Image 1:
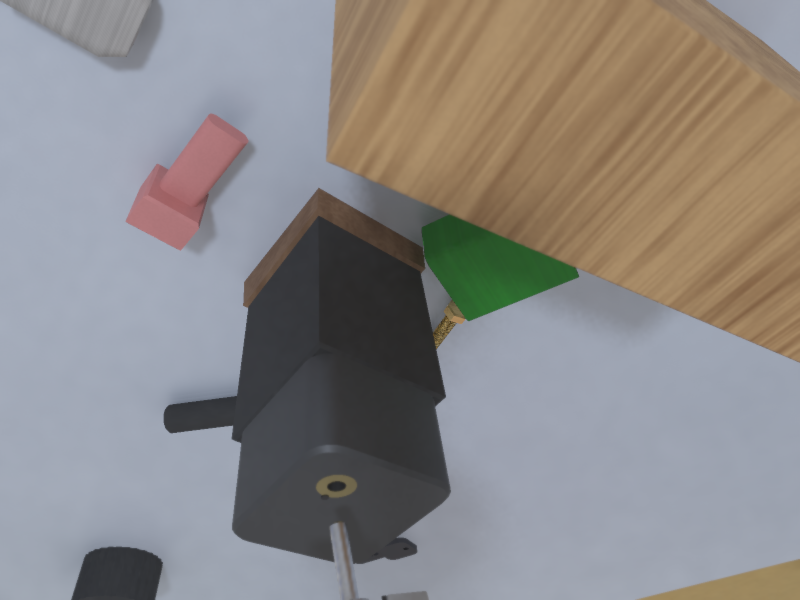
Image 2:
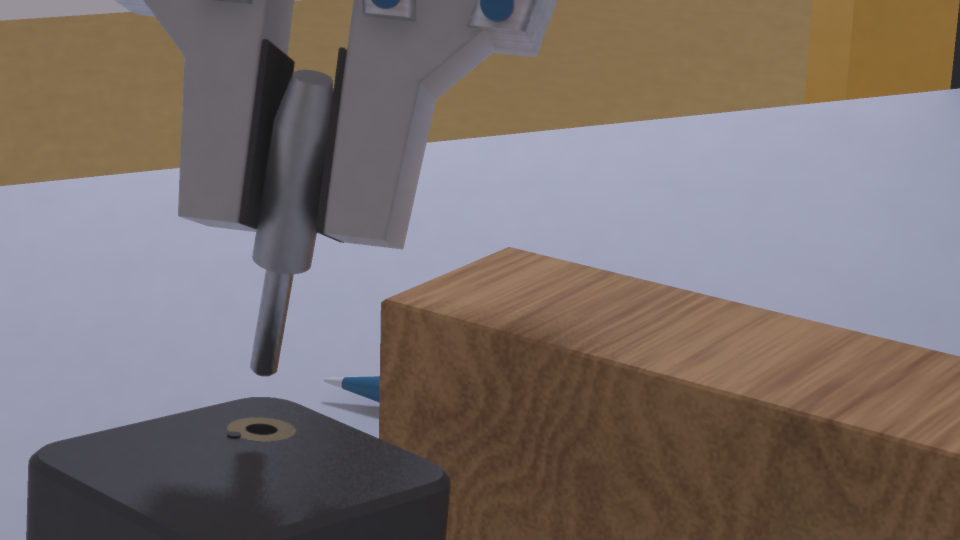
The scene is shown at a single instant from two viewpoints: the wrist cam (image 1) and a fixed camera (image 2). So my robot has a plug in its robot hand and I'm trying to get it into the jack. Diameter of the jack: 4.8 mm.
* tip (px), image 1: (337, 523)
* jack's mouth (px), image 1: (336, 486)
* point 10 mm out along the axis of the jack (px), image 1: (337, 524)
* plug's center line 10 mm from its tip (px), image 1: (344, 567)
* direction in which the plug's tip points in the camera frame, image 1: [-0.23, -0.75, 0.62]
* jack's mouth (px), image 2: (261, 429)
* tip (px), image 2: (263, 371)
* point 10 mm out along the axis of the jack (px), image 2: (265, 364)
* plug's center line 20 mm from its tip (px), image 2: (283, 247)
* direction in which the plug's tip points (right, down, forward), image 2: [-0.19, 0.89, 0.42]
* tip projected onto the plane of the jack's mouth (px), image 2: (259, 431)
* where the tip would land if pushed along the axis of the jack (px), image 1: (336, 488)

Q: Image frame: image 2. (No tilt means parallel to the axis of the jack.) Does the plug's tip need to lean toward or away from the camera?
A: It needs to lean toward the camera.

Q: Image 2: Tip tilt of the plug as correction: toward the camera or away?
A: As correction, the tip should be tilted 10.1° toward the camera.

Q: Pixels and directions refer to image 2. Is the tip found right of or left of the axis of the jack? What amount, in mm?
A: 0.3 mm left

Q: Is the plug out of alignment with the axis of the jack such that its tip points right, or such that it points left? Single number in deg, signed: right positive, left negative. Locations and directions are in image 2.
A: -5.4

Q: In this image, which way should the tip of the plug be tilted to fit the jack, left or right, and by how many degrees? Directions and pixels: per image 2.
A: Right, 5.4 degrees
